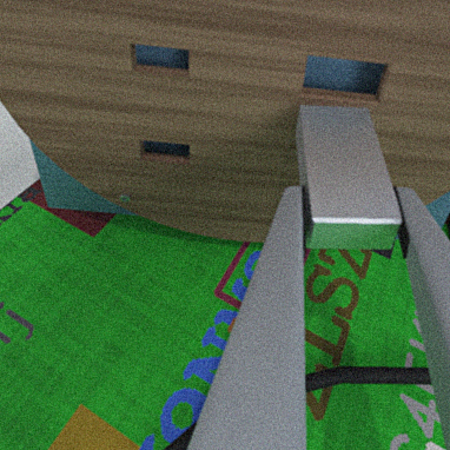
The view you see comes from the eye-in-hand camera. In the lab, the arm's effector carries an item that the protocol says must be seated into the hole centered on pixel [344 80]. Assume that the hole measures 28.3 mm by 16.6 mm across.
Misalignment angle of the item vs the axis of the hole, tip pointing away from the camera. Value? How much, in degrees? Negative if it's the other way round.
-1

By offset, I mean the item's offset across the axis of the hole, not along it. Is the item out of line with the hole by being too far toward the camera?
No

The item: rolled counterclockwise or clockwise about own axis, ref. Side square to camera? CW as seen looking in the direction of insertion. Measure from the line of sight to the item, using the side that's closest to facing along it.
Clockwise

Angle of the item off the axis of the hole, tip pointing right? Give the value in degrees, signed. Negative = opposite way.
-4

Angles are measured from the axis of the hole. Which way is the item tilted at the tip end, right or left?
Left

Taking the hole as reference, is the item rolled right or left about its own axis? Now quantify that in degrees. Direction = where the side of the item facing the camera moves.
1° left

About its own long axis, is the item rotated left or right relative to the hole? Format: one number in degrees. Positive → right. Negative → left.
-1

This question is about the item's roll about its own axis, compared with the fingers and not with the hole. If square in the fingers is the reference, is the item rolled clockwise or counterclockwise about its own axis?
Clockwise
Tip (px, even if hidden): (330, 119)
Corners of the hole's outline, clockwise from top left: (307, 56), (389, 65), (378, 102), (301, 94)
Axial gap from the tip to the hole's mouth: 0.001 m
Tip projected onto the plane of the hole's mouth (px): (330, 117)
